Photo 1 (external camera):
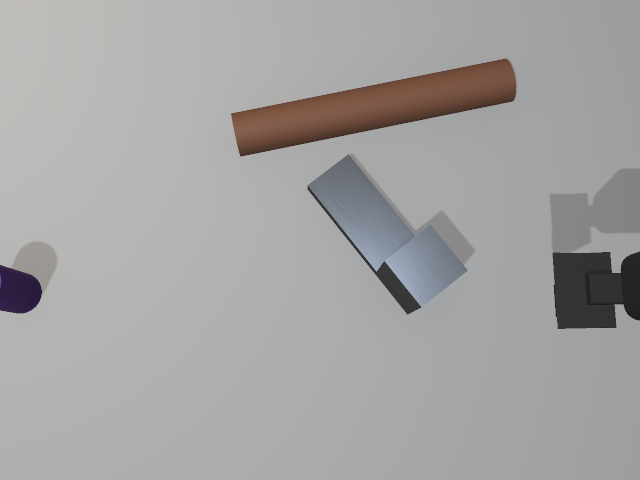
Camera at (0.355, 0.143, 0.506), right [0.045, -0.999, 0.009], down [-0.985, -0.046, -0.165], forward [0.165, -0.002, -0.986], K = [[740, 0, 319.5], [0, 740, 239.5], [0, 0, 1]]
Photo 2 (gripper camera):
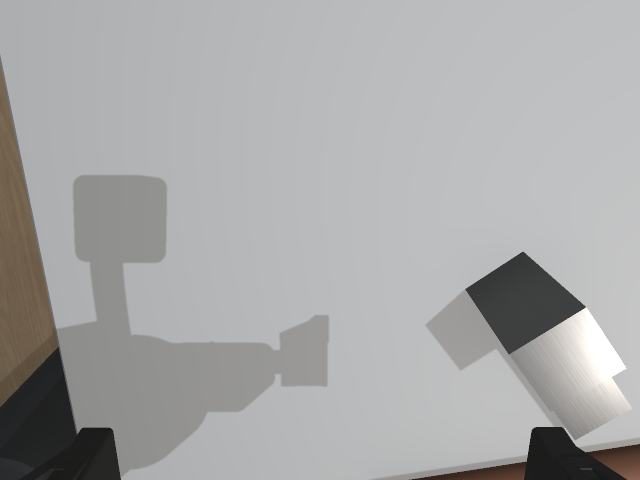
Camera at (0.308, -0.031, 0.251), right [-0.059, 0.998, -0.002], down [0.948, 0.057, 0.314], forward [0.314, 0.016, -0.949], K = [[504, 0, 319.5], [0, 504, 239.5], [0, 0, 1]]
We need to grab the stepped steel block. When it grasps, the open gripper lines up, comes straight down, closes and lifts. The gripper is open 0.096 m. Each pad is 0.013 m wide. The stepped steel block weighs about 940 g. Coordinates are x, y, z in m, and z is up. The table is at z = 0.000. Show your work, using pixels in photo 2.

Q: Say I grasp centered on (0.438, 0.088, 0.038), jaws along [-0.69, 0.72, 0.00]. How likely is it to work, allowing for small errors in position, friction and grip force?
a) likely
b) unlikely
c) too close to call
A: Open fingertips: (469, 422) and (638, 310)
Their height above the table: 0.038 m
Way in: clear.
The fingers overlap it by 0.029 m from their tips.
Width at the pads: 0.035 m
Once gripped, the pads press on it head-on.
Weight: about 940 g
Center of mass: (545, 339), 0.002 m horizontally from the middle of where it's gripped
The pads can hold that.
Answer: a
